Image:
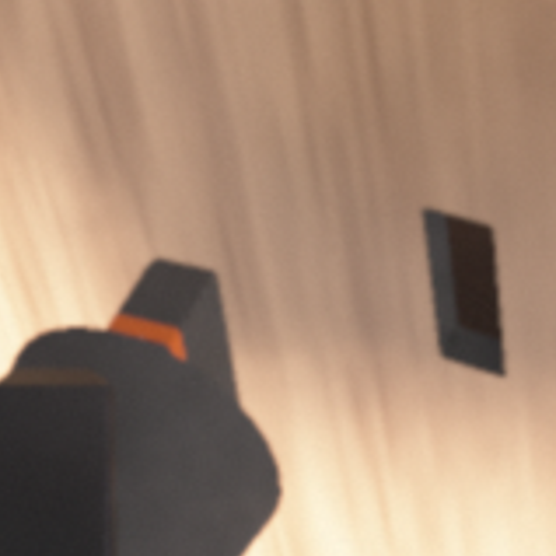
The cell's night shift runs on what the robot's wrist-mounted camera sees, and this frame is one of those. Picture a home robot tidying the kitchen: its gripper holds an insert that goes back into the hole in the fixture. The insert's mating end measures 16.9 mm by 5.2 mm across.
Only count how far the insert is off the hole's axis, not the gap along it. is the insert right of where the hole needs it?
no

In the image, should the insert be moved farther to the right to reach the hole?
Yes

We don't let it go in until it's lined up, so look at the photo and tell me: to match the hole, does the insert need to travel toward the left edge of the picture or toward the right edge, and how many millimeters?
Toward the right edge, 14.5 mm

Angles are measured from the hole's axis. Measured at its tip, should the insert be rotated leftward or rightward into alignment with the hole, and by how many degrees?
Rightward, 3°

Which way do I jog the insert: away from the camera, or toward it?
toward

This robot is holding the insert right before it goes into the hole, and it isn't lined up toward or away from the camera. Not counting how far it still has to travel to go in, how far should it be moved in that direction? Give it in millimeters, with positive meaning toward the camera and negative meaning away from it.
+6.0 mm

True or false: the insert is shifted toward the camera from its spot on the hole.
False

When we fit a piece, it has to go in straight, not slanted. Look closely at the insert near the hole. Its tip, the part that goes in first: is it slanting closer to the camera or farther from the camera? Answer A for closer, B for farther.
B

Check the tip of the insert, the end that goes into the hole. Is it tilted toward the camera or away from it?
Away from it

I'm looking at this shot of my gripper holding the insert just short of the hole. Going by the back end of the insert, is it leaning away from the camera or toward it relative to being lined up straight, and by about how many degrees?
Toward the camera, 6°
